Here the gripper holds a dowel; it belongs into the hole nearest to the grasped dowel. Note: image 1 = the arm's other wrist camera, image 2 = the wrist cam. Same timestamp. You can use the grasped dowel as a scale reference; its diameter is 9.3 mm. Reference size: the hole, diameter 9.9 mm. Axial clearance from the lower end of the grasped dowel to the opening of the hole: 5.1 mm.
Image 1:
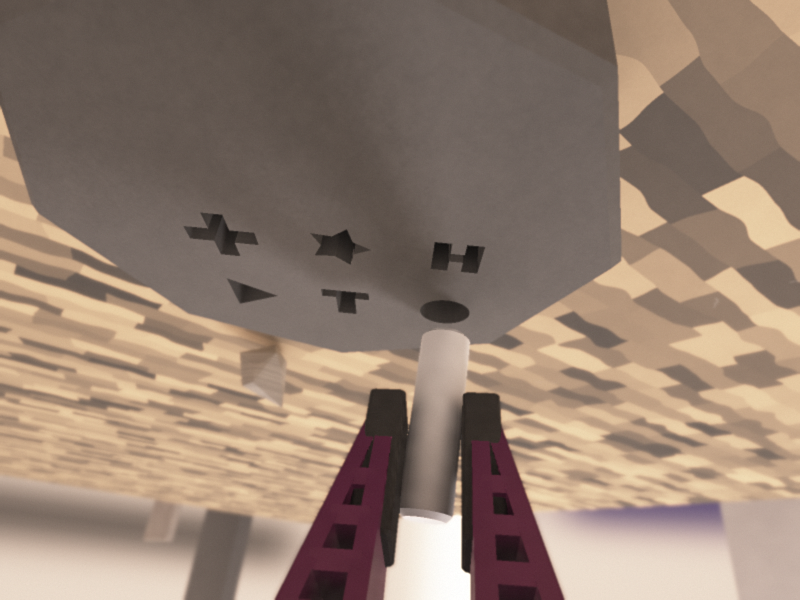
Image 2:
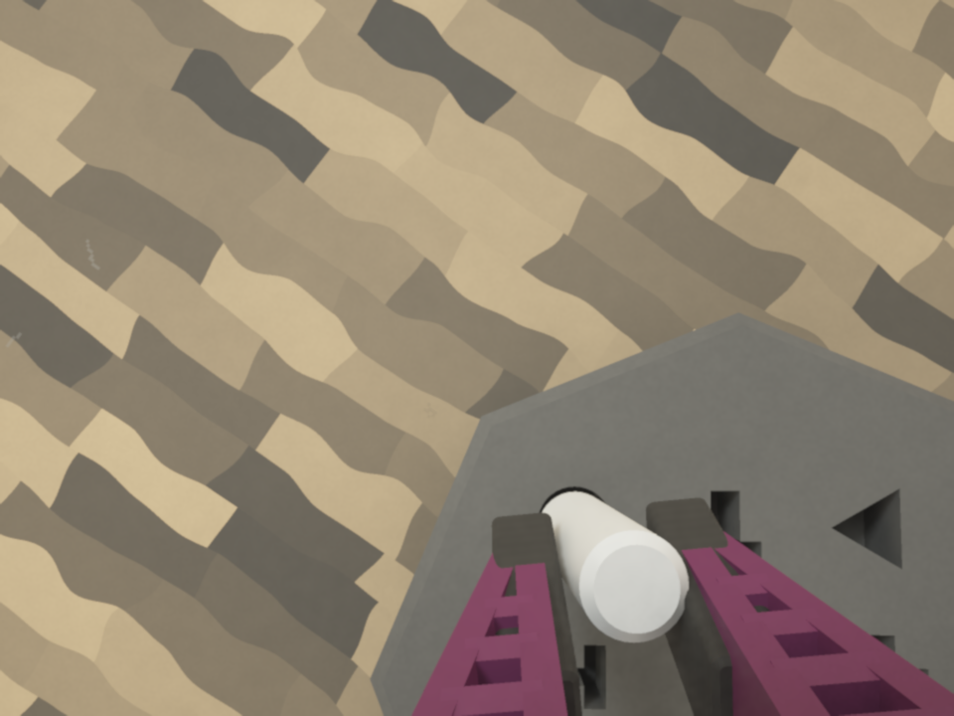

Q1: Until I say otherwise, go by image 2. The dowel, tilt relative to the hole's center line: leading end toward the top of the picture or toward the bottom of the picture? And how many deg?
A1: Up, 1°
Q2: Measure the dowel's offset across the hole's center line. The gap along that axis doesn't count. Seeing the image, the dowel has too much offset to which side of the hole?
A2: The left
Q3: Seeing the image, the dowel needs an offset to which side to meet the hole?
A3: The right
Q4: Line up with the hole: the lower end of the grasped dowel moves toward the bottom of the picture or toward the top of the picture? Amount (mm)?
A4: Down, 0.1 mm
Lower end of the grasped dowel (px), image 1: (446, 336)
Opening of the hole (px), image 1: (444, 312)
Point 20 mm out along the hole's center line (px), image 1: (438, 410)
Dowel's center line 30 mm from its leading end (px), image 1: (426, 497)
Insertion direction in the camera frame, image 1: [0.09, -0.87, 0.48]
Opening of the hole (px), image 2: (574, 524)
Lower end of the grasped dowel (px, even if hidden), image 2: (573, 528)
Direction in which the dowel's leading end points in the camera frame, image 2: [-0.03, 0.07, 1.00]
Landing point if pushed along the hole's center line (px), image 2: (570, 523)
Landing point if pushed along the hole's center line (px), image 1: (447, 312)
